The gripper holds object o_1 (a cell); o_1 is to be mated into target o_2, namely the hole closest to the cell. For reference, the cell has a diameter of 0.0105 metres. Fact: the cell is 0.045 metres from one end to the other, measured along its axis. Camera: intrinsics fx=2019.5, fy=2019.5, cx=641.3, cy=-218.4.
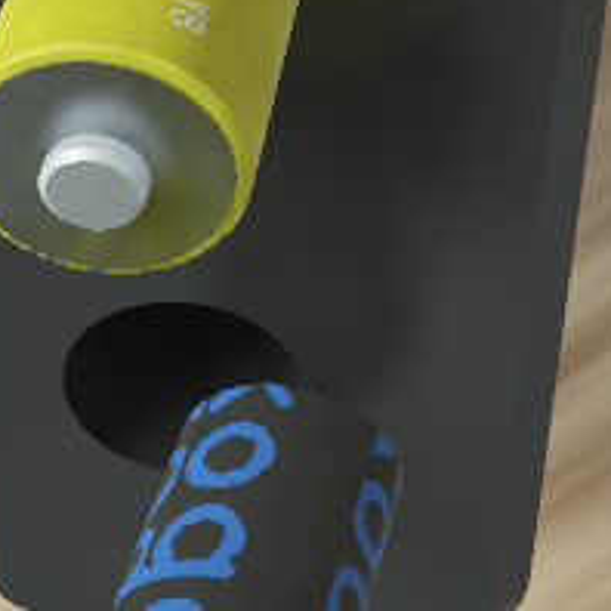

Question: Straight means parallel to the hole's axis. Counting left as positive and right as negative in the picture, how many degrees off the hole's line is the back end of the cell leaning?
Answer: 7°
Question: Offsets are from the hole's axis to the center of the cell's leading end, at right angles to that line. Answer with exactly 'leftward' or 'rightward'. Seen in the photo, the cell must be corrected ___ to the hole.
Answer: leftward
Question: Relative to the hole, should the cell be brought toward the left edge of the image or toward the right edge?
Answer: It should be brought toward the left edge.
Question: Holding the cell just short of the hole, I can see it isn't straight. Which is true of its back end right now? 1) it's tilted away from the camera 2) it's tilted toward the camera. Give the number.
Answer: 1
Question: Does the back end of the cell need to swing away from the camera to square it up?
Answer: No
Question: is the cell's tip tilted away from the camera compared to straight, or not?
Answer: no
